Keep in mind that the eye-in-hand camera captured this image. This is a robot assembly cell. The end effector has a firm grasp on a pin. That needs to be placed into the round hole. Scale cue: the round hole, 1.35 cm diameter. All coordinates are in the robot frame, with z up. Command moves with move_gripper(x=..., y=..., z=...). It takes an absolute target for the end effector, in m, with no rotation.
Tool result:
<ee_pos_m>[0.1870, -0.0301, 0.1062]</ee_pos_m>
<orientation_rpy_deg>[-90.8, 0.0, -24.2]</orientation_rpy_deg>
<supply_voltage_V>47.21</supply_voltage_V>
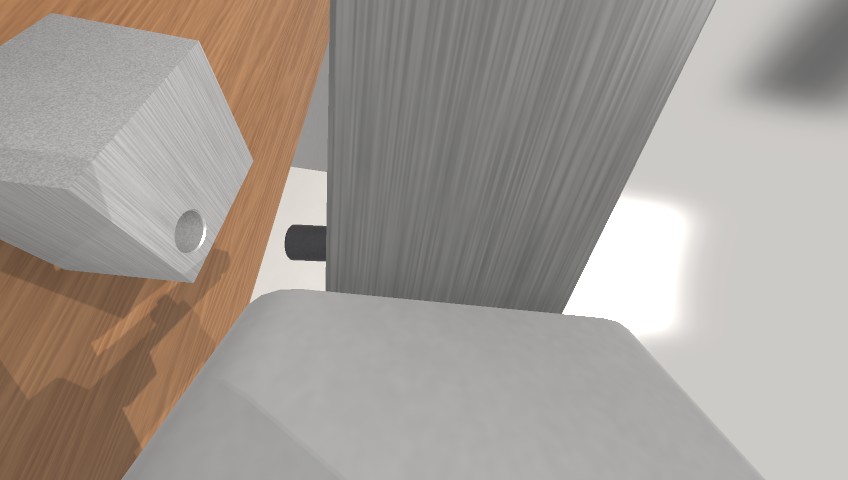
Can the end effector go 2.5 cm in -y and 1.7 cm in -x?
move_gripper(x=0.1700, y=-0.0551, z=0.1062)
